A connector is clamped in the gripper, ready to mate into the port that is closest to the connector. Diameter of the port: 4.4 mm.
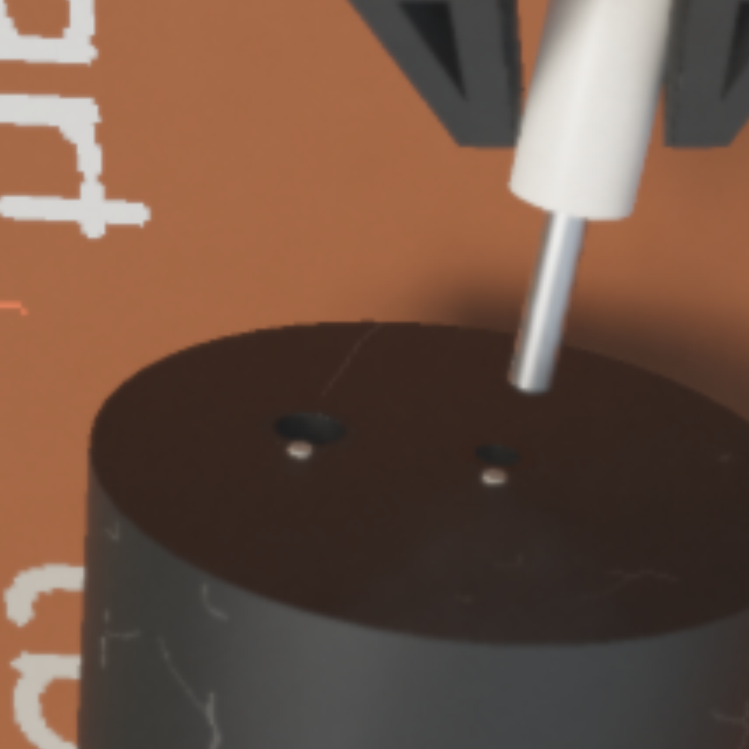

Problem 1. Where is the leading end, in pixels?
(529, 387)
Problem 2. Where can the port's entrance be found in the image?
(497, 455)
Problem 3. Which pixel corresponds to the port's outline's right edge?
(521, 458)
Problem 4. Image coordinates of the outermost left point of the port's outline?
(473, 451)
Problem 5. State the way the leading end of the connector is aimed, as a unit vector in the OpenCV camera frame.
[-0.20, 0.91, 0.37]
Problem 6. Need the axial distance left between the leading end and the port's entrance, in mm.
7.5 mm
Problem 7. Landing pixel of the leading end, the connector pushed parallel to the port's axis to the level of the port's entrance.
(517, 462)
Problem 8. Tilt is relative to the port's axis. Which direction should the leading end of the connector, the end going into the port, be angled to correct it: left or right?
right
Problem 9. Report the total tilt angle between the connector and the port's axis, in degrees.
4°
